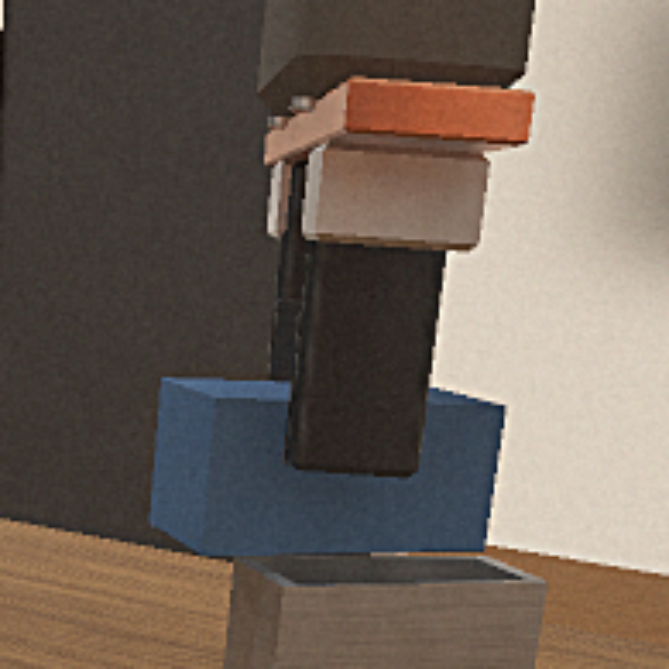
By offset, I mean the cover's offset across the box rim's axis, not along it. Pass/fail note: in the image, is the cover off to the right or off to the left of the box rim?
Off to the left

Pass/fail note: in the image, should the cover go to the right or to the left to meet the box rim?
To the right

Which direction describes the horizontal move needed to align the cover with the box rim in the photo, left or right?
Right
